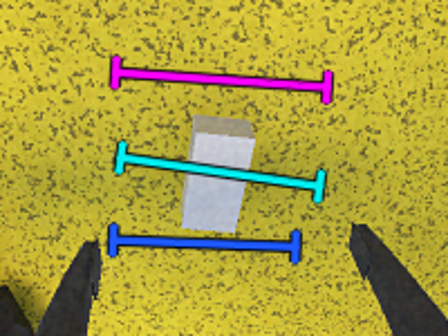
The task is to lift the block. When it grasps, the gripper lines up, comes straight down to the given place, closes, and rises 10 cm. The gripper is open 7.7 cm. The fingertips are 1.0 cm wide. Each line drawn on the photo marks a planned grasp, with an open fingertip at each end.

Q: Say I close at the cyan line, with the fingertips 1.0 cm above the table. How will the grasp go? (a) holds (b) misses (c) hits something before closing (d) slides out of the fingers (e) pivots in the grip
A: a
